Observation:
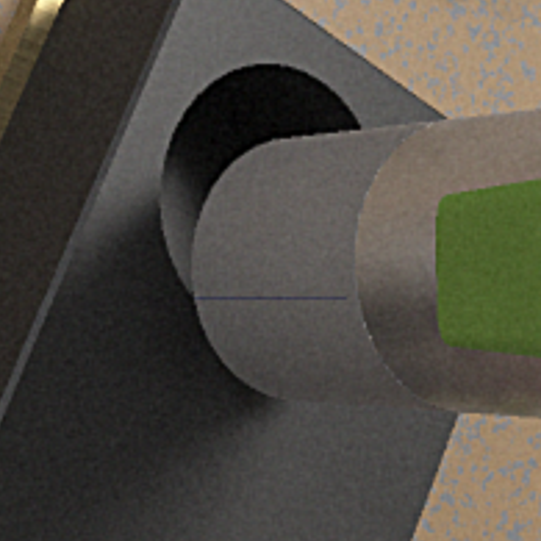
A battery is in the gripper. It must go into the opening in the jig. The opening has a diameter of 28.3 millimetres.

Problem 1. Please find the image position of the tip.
(295,269)

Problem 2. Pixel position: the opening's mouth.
(273,201)

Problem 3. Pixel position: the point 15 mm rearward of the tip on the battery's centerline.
(407,266)

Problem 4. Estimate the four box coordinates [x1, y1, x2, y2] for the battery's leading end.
[189, 139, 396, 400]

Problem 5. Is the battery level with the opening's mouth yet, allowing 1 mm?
no

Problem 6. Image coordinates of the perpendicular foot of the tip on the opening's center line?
(307,199)

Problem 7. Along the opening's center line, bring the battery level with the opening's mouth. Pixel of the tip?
(262,270)

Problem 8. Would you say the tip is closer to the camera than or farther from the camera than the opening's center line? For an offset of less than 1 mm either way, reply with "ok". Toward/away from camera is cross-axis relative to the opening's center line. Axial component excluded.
closer

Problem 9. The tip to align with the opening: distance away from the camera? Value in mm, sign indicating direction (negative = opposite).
1.9

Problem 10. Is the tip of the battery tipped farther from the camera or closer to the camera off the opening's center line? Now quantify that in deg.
0°

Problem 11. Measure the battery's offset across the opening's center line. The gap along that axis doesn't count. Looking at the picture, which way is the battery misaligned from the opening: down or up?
Down

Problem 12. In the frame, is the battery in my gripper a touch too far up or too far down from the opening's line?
down

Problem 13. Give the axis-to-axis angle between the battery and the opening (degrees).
0°
